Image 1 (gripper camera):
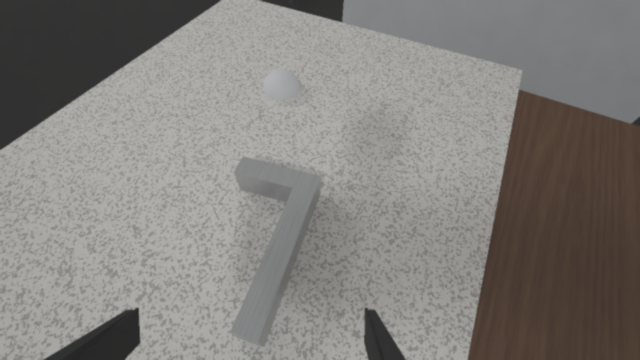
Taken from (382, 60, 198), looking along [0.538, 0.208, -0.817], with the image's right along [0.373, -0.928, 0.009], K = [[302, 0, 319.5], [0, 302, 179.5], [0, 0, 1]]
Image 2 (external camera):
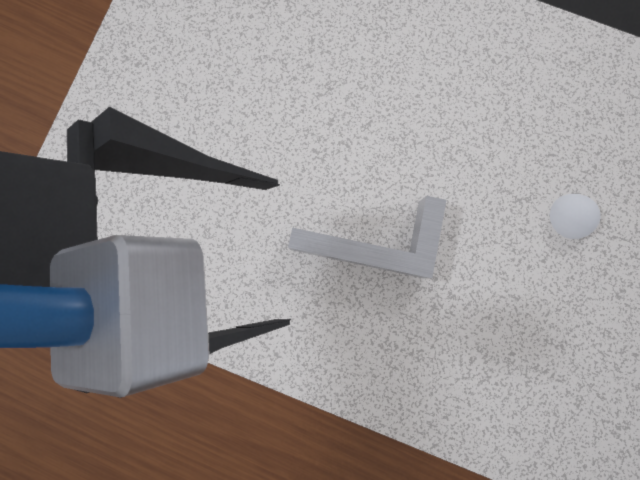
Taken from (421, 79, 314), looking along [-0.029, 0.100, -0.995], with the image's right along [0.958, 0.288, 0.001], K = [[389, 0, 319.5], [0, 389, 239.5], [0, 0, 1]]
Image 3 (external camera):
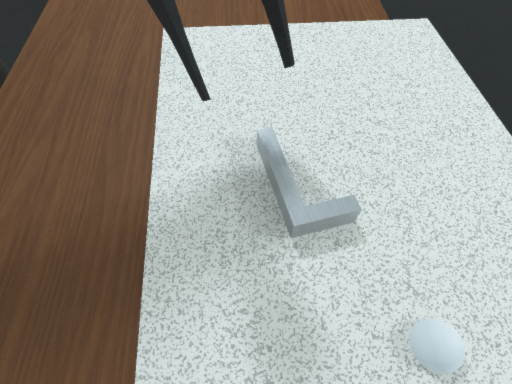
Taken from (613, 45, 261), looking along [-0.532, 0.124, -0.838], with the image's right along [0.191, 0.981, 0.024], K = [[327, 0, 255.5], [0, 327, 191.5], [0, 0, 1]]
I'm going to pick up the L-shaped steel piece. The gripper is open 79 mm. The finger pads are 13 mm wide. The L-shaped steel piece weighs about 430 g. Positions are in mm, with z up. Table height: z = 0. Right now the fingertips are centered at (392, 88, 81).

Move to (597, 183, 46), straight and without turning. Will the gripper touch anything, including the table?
No

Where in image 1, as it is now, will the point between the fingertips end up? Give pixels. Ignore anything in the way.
(279, 50)

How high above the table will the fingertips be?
46 mm
